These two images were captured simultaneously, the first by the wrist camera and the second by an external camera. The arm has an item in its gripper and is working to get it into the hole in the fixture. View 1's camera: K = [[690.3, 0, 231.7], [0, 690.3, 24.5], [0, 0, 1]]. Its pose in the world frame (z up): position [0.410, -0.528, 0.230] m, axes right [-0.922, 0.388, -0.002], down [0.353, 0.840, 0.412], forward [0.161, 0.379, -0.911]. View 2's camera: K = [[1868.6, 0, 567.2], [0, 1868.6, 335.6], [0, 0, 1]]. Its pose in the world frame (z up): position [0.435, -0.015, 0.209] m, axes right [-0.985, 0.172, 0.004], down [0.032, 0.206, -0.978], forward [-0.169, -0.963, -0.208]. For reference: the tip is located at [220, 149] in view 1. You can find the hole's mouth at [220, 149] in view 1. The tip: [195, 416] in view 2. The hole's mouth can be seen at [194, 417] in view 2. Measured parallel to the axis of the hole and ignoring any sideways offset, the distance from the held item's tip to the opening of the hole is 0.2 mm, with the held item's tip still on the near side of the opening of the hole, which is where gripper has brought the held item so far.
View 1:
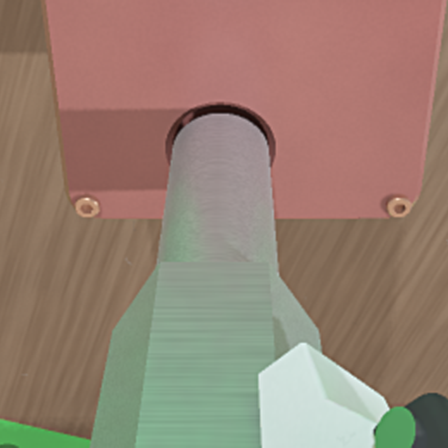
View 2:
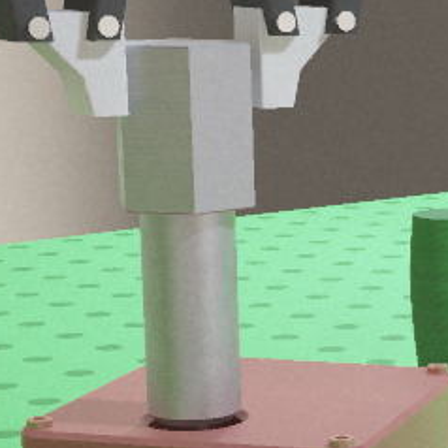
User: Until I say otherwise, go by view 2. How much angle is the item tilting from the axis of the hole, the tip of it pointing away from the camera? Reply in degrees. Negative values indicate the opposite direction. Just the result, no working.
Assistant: 0
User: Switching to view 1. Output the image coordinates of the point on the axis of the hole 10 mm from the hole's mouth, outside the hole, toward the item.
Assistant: [219, 176]
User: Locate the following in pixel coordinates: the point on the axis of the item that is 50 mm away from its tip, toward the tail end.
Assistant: [215, 330]
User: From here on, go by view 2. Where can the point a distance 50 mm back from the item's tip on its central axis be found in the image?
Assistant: [187, 204]
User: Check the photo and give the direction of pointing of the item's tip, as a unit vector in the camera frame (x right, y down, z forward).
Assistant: [0.00, 0.98, 0.21]
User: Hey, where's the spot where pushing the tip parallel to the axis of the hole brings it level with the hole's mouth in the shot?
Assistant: [195, 417]
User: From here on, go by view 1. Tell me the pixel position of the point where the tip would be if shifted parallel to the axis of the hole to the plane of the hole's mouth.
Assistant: [220, 149]
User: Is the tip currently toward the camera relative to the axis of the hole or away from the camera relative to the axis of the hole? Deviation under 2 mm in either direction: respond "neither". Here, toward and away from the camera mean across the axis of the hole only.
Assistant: neither
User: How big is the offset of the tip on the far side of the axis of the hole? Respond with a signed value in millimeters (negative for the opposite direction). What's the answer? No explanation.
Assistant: 0
